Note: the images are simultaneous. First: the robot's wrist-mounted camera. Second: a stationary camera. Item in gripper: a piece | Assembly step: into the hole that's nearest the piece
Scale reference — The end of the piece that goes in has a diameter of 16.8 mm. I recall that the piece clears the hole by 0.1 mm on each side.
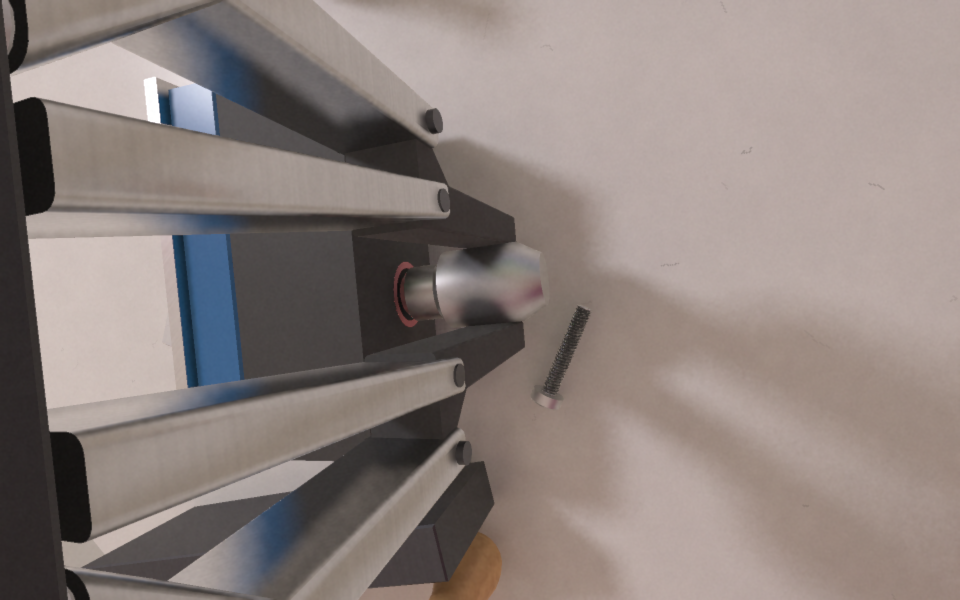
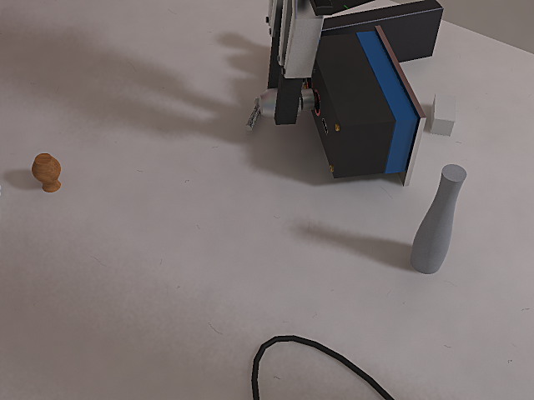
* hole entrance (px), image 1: x=408, y=294
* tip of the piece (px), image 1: x=408, y=294
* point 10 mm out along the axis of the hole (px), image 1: x=437, y=291
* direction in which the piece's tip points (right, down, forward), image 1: [-0.96, 0.11, 0.27]
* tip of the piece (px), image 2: x=314, y=98
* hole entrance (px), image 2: x=316, y=102
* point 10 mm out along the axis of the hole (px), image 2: x=304, y=103
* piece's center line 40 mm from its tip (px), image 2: x=264, y=104
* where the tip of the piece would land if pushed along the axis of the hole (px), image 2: x=317, y=98
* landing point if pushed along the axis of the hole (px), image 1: x=402, y=295
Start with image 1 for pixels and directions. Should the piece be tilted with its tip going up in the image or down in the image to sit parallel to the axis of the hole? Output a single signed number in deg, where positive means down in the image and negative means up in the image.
-2
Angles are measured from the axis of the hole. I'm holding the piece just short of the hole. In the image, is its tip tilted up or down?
Down
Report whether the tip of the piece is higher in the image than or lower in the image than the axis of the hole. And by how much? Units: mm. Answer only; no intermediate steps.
lower, 0.2 mm
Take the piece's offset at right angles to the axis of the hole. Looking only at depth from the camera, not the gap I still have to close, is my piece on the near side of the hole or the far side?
It's on the near side.
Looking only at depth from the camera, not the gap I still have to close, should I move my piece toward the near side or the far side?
Toward the far side.
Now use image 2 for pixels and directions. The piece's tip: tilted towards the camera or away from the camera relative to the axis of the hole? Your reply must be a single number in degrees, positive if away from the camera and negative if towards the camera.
+1
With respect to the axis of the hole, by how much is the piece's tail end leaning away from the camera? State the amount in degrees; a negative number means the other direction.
-1
